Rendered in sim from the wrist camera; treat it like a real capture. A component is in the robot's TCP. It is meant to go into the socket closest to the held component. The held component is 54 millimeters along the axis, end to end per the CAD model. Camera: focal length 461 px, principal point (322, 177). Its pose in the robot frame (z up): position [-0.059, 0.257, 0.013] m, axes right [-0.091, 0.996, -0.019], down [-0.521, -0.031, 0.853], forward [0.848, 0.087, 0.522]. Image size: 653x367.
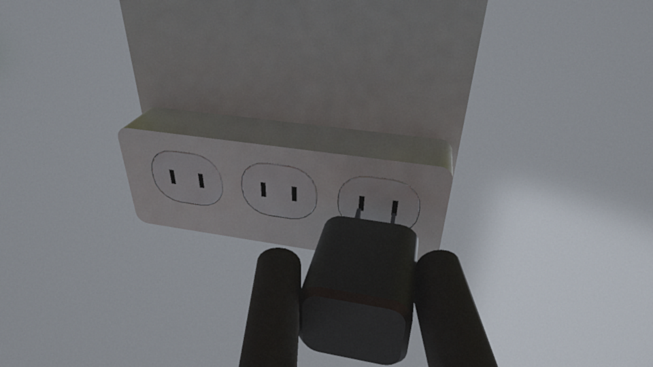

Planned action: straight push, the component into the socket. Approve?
Yes. It's lined up and straight, so guide it straight in.
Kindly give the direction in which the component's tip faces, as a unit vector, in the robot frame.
[0.95, 0.31, 0.00]
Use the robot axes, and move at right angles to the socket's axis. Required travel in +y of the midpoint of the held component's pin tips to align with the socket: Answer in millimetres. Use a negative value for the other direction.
-0.1
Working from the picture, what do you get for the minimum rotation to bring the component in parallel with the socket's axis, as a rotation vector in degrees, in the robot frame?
[0, 0, 0]
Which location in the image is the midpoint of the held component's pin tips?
(375, 217)
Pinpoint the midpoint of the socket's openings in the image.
(377, 205)
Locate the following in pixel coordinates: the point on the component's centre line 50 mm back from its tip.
(353, 321)
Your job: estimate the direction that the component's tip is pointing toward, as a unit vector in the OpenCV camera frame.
[0.22, -0.51, 0.83]
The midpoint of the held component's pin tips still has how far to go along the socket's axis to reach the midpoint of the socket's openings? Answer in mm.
7.2 mm
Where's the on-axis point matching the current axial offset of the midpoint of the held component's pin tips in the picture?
(375, 216)
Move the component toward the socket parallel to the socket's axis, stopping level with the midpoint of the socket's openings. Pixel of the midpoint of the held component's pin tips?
(378, 206)
